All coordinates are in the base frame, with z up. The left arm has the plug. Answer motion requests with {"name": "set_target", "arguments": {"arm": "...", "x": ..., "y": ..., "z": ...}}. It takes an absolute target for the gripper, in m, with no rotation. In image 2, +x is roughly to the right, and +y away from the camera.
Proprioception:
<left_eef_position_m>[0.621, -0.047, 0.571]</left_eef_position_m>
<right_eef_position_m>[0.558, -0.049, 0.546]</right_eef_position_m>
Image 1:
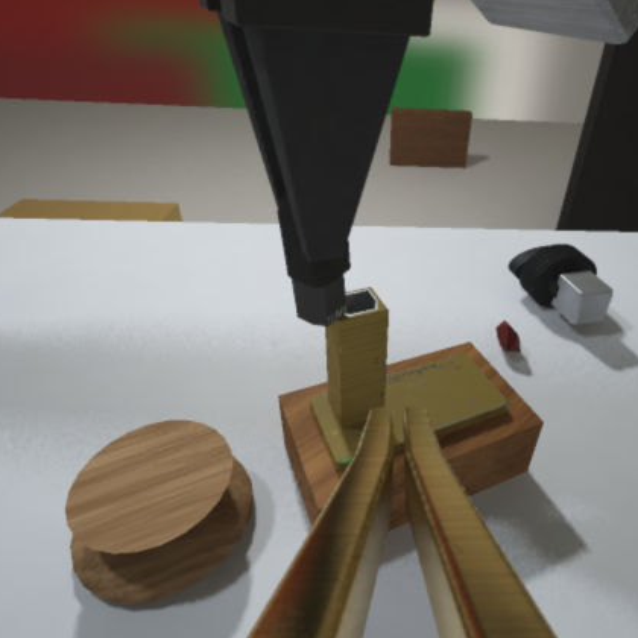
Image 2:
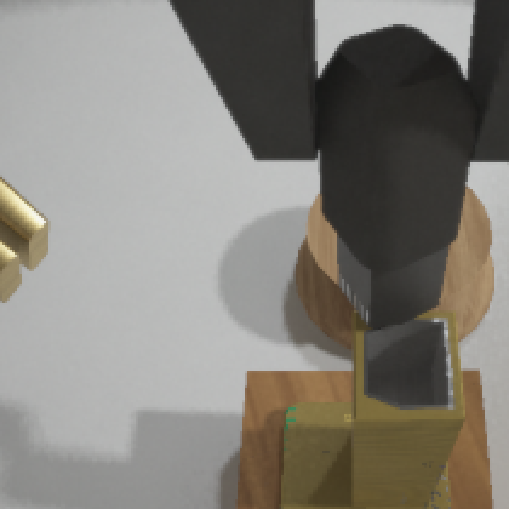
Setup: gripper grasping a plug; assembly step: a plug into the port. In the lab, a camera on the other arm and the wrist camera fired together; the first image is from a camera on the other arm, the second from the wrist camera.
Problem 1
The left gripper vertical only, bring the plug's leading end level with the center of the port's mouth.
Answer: {"name": "set_target", "arguments": {"arm": "left", "x": 0.621, "y": -0.047, "z": 0.570}}

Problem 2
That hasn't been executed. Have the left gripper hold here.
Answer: {"name": "set_target", "arguments": {"arm": "left", "x": 0.621, "y": -0.047, "z": 0.571}}
